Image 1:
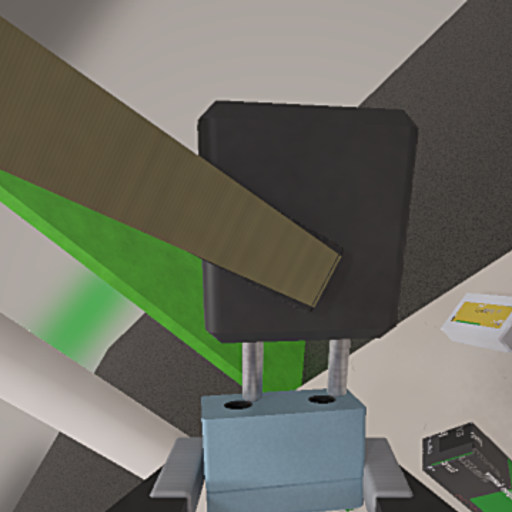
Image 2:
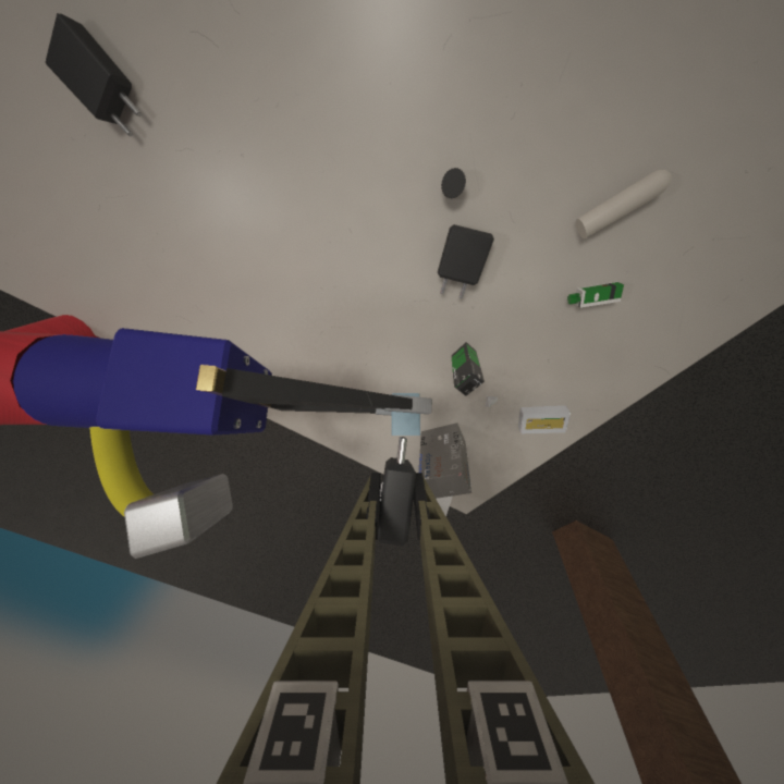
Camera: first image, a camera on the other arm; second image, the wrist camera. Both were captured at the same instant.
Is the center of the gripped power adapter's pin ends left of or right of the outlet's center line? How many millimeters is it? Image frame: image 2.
left, 0.9 mm
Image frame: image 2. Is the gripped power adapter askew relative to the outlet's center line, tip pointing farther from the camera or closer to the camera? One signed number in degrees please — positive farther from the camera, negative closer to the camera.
0
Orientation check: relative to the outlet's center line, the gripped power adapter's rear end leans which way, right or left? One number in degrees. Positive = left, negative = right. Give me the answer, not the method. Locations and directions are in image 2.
+7
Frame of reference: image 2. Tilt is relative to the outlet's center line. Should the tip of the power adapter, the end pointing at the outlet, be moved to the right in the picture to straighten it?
No
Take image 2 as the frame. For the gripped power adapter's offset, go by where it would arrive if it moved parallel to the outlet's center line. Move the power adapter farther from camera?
No
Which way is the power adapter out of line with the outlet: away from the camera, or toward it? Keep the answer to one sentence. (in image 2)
It is out of line away from the camera.
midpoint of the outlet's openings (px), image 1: (280, 402)
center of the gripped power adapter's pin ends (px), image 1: (295, 396)
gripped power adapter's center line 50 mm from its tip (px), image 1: (303, 152)
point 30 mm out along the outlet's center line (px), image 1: (279, 265)
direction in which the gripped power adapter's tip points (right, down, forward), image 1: [-0.02, 0.93, 0.35]
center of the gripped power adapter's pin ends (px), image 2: (403, 437)
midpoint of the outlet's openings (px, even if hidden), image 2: (404, 435)
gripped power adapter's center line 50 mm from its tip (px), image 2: (392, 520)
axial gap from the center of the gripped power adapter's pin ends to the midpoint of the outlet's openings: 1.4 mm
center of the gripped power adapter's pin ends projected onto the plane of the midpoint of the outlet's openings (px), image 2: (403, 435)
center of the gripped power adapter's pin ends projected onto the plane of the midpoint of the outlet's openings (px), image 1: (295, 402)
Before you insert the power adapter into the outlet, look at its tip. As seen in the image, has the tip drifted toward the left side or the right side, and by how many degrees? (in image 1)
The left side, 2 degrees
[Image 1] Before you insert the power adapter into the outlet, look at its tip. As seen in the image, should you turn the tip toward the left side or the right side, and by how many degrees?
The right side, 2 degrees
